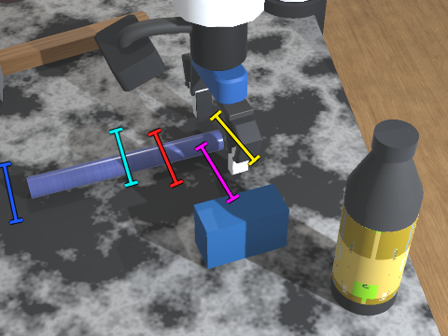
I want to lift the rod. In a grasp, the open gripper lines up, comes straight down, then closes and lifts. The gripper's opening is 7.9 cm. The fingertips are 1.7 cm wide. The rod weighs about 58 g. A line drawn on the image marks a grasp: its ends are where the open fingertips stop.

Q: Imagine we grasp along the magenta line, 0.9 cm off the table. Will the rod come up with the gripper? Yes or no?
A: No
